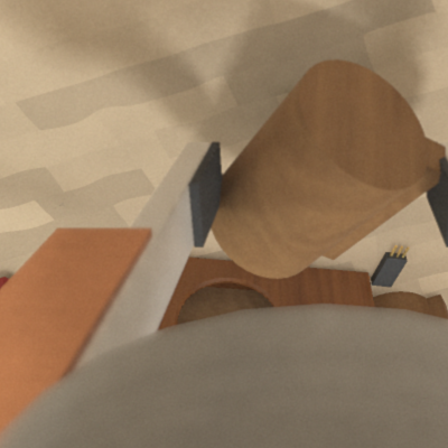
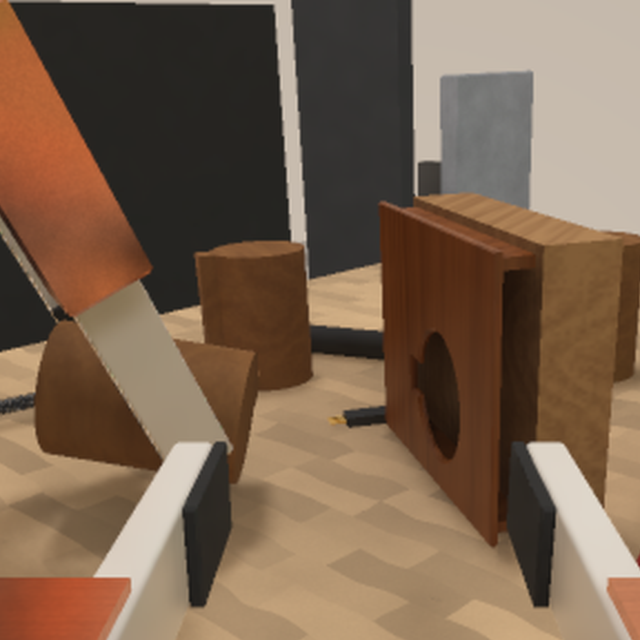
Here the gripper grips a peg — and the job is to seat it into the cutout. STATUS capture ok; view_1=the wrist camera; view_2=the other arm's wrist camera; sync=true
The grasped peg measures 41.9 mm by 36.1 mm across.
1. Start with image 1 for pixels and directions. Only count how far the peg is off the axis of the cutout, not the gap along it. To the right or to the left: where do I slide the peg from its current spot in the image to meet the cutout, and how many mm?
To the left, 1.9 mm
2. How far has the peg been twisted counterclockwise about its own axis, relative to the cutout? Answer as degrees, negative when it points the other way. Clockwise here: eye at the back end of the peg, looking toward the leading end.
-6
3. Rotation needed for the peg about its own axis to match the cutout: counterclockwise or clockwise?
counterclockwise
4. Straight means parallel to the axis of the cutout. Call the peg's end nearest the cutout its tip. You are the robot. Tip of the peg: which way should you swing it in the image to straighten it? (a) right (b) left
a
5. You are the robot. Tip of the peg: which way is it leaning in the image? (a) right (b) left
b
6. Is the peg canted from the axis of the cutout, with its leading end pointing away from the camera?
yes
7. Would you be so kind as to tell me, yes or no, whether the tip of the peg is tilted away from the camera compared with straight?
Yes
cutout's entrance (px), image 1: [230, 322]
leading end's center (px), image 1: [265, 220]
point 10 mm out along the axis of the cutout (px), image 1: [235, 306]
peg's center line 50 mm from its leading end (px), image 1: [363, 125]
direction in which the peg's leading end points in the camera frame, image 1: [-0.53, 0.49, 0.69]
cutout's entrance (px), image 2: [436, 396]
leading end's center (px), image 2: [246, 418]
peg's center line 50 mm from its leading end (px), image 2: [62, 388]
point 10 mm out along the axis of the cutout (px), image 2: [403, 400]
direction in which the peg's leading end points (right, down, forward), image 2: [0.99, 0.16, 0.05]
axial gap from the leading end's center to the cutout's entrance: 54.0 mm
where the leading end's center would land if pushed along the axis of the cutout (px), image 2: [434, 395]
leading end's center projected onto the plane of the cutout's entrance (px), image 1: [236, 322]
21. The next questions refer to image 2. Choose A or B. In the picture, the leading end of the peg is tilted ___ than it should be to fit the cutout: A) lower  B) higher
A
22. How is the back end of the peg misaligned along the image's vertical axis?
Tilted up
